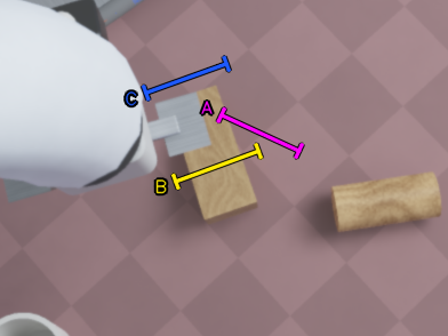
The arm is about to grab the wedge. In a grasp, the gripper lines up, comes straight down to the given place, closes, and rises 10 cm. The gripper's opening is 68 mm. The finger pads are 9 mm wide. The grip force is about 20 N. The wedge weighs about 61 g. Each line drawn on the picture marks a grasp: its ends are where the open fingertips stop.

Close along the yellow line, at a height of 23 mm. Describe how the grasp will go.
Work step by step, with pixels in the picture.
Open fingertips: (175, 181) and (258, 151)
Way in: clear.
The fingers overlap it by 8 mm from their tips.
Width at the pads: 40 mm
Once gripped, the pads press on it head-on.
Weight: about 61 g
Center of mass: (217, 169), 1 mm horizontally from the middle of where it's gripped
The pads can hold that.
Answer: It's held firmly, and lifts cleanly.
